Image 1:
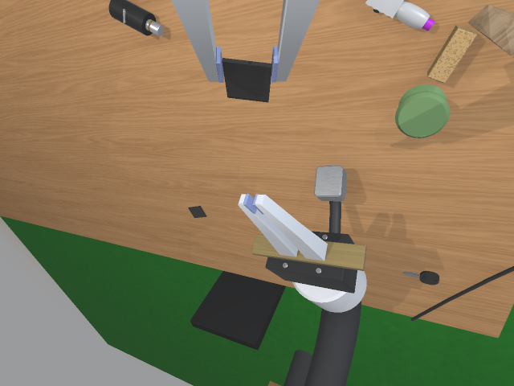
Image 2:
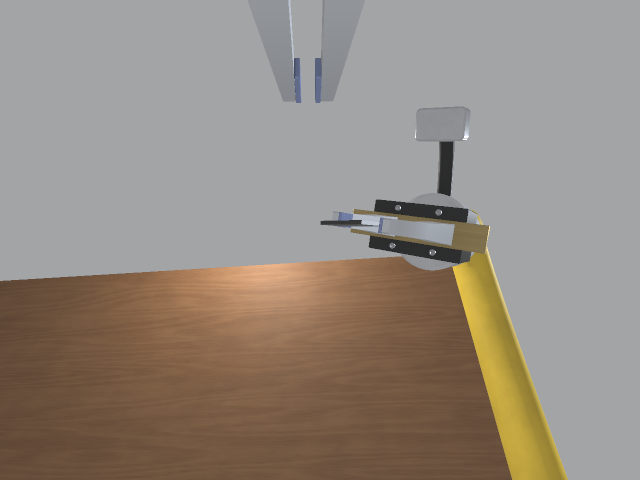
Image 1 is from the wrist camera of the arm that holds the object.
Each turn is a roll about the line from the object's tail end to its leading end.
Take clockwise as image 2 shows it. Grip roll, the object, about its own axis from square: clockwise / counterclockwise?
Counterclockwise
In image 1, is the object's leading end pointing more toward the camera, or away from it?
Away
